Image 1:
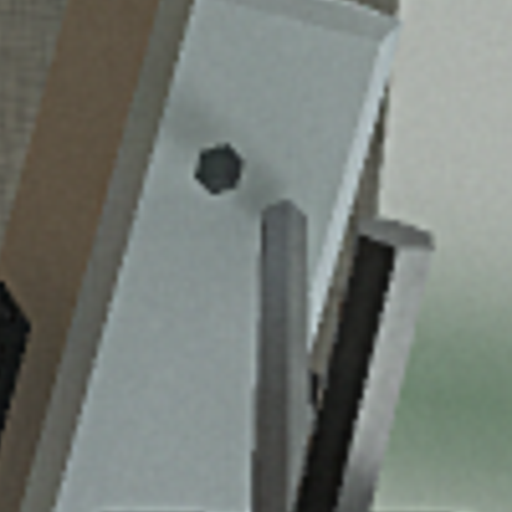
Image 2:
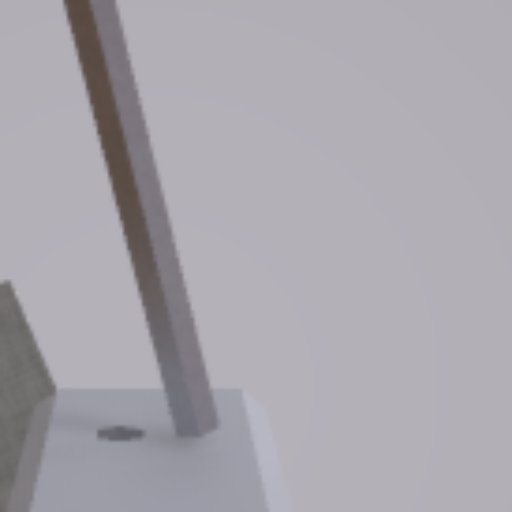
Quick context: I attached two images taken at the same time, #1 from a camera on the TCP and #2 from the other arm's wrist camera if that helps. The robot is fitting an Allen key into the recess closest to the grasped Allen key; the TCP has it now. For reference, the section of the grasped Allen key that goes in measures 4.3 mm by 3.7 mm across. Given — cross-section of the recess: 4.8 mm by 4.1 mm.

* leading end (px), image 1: (283, 220)
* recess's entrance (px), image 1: (219, 169)
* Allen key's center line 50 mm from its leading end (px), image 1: (281, 468)
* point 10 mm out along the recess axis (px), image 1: (248, 191)
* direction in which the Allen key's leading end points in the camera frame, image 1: [0.01, -0.28, 0.96]
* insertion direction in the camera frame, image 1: [-0.27, -0.15, 0.95]
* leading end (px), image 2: (197, 428)
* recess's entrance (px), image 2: (119, 433)
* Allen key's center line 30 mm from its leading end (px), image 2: (112, 93)
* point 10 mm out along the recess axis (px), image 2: (119, 322)
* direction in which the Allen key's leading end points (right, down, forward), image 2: [0.23, 0.87, 0.43]
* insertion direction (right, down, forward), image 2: [0.00, 0.97, 0.26]
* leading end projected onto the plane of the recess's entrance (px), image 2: (197, 443)
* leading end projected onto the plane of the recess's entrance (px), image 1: (279, 217)
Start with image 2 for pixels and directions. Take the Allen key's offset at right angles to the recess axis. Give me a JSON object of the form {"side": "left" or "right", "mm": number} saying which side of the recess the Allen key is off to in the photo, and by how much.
{"side": "right", "mm": 6.7}
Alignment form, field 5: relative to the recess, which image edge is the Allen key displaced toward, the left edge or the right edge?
Right edge
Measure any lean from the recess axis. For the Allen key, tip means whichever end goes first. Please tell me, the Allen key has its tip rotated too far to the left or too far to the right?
Too far to the right.
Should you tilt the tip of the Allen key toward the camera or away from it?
toward
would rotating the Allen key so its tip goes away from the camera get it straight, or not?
no
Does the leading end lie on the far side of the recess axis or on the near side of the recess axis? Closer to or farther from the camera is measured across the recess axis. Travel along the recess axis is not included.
near side
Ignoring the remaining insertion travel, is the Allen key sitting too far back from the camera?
No.
